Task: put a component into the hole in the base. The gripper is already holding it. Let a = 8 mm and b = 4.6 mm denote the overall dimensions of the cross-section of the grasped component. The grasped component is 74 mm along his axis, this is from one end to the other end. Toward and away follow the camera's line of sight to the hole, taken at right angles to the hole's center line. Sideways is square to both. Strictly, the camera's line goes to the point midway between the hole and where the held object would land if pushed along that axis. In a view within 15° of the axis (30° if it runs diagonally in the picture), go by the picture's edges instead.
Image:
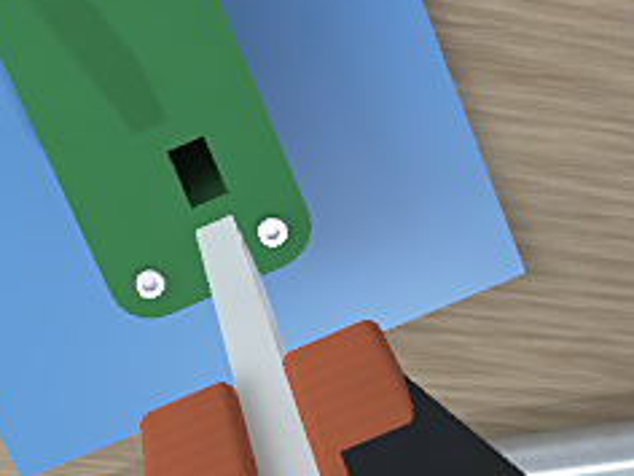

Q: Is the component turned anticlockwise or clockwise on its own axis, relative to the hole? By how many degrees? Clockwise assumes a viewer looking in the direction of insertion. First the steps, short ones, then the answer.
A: Across its leading end, its midline runs from [213, 256] to [240, 244]
Matched to the hole, that would run from [212, 255] to [240, 244]
So it's rolled about 2° anticlockwise
=> 2 degrees anticlockwise
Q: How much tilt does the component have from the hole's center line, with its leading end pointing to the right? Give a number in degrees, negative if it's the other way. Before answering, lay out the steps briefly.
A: Leading end at [226, 250]
50 mm back along its center line: [288, 448]
If it were straight, that would be at [305, 440]
The difference has a component of 18.8 px to the left
At about 11.67 px/mm, that's 18.8 / 11.67 = 1.6 mm
Its rear end leans asin(1.6 / 50) = 2° that way, so its leading end points to the right
=> 2
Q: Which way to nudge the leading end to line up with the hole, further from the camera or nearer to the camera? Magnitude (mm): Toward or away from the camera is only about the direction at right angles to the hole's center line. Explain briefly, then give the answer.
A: Leading end at [226, 250], hole at [197, 172]
Gap along the axis ≈ 23.4 mm
Pushed straight in, it lands at [202, 192]
Its miss has a component of 20.1 px further from the camera
Scale that way ≈ 7.2 px/mm
Offset = 20.1 / 7.2 = 2.8 mm
=> 2.8 mm nearer
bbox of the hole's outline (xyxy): [167, 135, 228, 208]
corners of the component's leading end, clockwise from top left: [201, 231], [228, 219], [252, 268], [224, 280]
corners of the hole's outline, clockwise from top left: [167, 151], [203, 135], [228, 192], [192, 208]
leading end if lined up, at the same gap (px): [221, 228]
